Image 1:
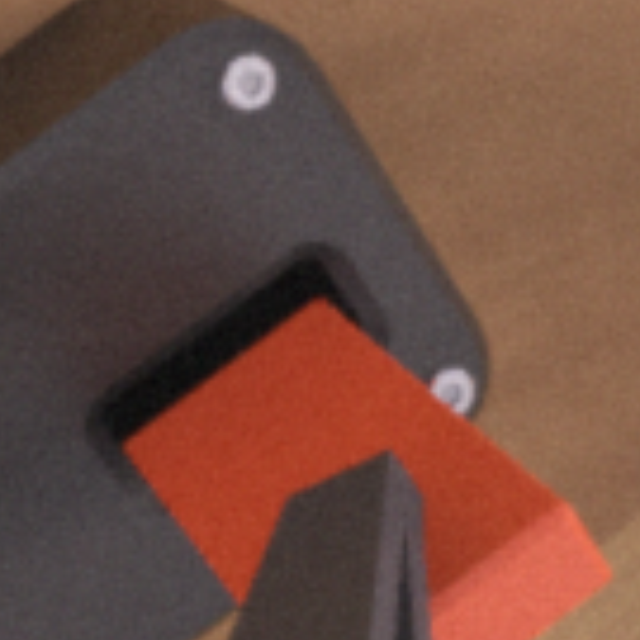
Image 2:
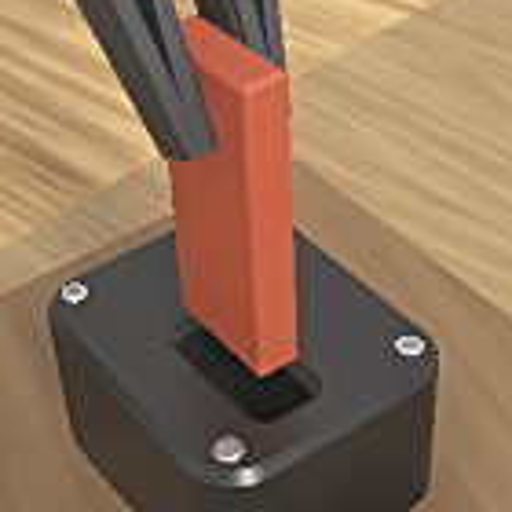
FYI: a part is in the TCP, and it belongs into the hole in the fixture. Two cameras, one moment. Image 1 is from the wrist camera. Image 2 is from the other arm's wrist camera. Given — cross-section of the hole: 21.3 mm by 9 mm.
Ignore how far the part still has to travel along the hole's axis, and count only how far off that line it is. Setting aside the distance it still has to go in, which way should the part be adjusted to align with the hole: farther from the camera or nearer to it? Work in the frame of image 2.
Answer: Nearer
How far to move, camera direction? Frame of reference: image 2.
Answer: 1 mm toward the camera.
